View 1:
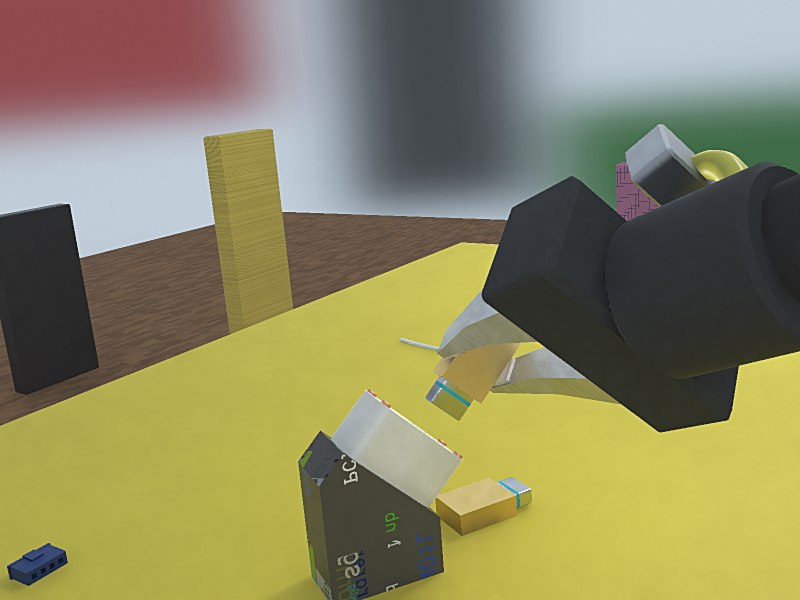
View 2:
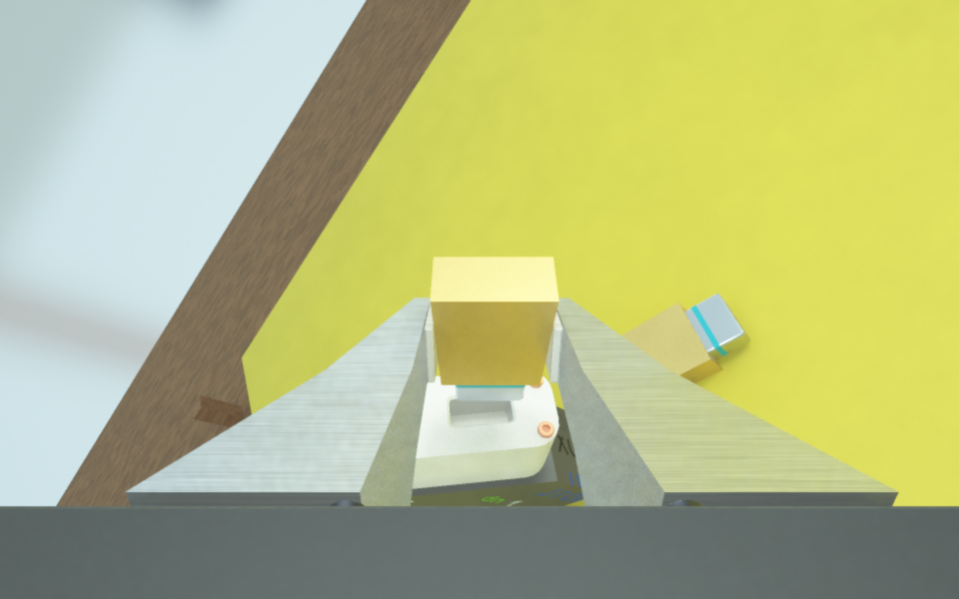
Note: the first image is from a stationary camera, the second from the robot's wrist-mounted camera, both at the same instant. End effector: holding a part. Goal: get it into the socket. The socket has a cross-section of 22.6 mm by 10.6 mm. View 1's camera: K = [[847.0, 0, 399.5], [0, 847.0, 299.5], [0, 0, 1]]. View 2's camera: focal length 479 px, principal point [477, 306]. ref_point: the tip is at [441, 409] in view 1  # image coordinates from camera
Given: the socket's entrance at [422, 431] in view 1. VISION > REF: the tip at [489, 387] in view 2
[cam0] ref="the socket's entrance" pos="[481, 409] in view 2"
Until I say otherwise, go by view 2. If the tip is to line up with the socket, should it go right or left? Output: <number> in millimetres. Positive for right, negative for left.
-2.1
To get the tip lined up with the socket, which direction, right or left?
Left
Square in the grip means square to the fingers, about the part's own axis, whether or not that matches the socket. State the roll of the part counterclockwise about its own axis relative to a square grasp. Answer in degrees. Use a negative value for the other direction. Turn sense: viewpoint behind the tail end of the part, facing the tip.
0
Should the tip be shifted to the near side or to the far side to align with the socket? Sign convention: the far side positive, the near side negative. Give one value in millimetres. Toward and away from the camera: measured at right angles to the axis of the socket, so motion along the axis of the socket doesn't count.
-0.4
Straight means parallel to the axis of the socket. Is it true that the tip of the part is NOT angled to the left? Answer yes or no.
yes
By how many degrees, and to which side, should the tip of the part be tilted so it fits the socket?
2° to the left
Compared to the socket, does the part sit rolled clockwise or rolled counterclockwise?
Clockwise
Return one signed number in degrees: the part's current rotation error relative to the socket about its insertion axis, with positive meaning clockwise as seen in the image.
6
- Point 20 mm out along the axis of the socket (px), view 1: [443, 402]
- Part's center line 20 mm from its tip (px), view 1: [461, 380]
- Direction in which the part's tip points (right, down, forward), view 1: [-0.56, 0.83, -0.07]
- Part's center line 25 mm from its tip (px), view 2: [491, 347]
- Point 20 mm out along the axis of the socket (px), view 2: [483, 382]
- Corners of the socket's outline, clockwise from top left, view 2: [448, 398], [509, 393], [514, 420], [450, 425]
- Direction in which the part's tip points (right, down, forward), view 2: [0.00, 0.60, 0.80]
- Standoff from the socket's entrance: 16.0 mm
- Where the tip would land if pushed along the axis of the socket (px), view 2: [486, 408]
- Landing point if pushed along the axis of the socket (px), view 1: [425, 433]
